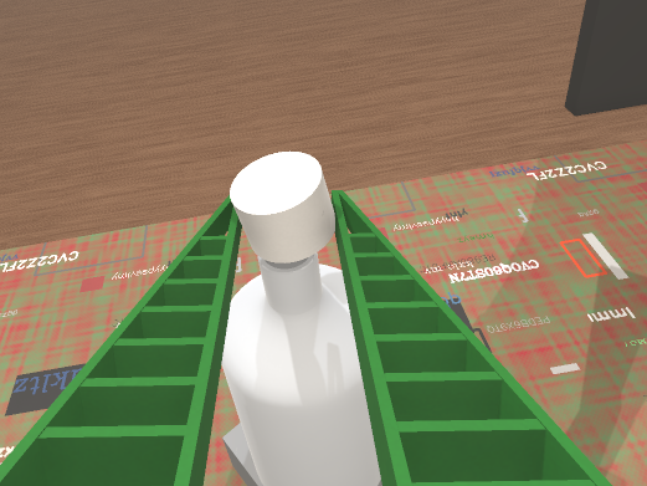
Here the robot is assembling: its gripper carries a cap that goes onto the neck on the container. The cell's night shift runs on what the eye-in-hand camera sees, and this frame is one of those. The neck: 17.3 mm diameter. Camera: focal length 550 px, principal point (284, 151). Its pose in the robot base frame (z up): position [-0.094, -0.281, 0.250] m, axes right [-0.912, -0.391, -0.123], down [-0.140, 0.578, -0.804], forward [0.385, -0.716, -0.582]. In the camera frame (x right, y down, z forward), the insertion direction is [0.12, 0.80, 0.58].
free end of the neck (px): (286, 250)
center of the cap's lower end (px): (292, 229)
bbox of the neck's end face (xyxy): [257, 229, 316, 273]
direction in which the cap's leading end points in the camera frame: [0.26, 0.78, 0.56]
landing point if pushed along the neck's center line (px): (297, 261)
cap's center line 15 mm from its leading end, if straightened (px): (286, 186)
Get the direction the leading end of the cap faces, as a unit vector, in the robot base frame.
[-0.13, -0.06, -0.99]
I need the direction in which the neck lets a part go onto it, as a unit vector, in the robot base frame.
[0.00, 0.00, -1.00]
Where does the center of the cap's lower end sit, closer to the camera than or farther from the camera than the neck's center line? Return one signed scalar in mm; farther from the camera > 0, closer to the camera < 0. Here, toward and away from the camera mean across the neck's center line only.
-5.0
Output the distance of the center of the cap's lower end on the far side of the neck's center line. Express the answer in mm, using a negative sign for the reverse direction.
-5.0
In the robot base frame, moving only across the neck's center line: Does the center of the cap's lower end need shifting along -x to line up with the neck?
no
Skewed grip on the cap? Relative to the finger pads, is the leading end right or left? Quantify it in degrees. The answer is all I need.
right, 14 degrees
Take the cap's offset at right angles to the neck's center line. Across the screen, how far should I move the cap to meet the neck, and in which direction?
2.6 mm to the left
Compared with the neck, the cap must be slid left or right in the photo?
Left
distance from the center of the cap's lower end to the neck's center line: 5.6 mm
